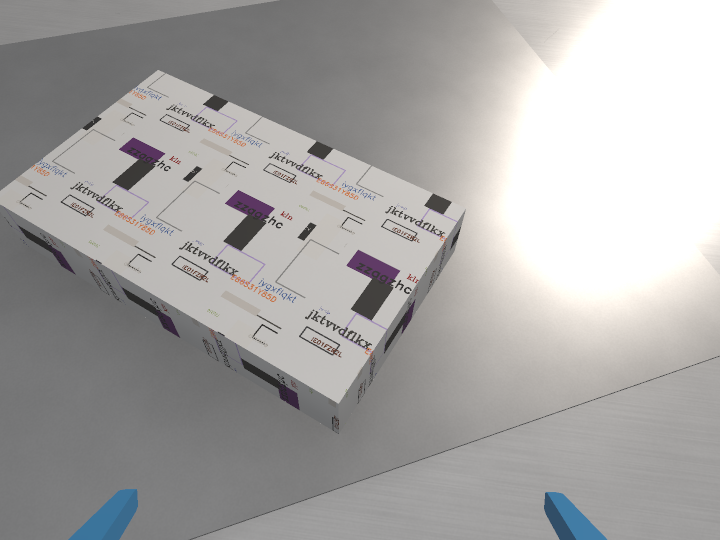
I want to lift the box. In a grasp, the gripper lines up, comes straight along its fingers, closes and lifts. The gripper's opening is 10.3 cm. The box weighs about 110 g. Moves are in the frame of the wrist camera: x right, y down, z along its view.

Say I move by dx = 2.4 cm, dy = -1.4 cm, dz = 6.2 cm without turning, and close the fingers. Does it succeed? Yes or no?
No

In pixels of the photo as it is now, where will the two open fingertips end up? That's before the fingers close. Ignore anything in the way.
(271, 391) and (557, 394)

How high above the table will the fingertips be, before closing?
0.8 cm

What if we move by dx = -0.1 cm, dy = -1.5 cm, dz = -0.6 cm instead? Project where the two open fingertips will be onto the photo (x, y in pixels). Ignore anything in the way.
(123, 443) and (547, 447)

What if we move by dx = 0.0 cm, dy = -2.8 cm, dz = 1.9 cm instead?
(162, 373) and (523, 377)
